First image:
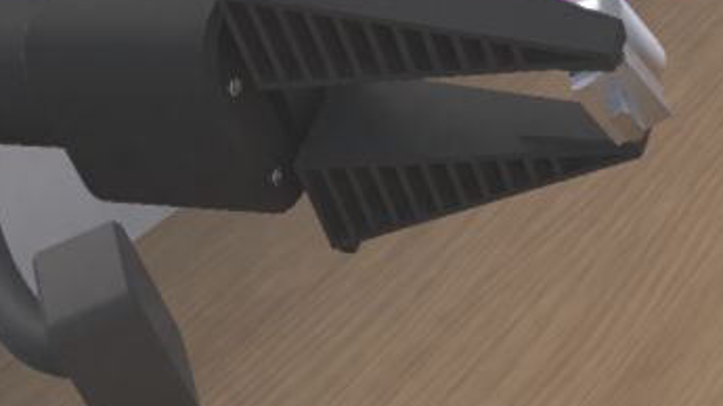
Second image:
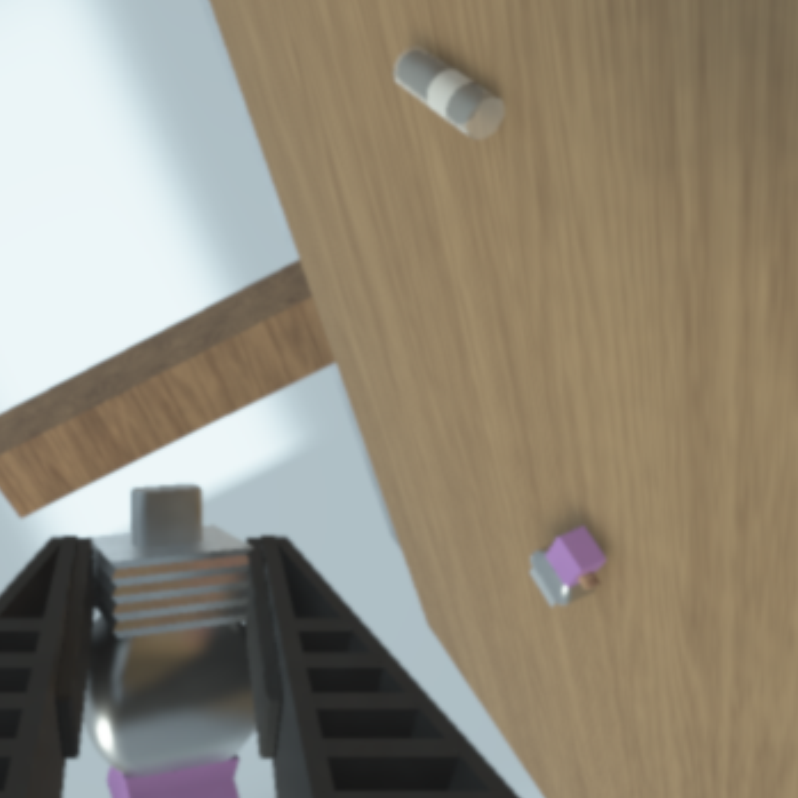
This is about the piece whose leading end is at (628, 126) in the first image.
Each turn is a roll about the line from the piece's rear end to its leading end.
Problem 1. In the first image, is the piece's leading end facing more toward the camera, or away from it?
Toward

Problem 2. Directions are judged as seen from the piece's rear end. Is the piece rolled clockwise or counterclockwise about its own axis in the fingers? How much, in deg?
Clockwise, 18°

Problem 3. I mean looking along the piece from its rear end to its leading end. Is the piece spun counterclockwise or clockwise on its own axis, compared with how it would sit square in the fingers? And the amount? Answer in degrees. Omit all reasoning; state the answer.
Clockwise, 18°

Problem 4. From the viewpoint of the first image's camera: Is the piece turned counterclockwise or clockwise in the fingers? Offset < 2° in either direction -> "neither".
Counterclockwise

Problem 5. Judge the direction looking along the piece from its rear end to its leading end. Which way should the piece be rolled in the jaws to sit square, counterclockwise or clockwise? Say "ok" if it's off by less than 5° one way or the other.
Counterclockwise
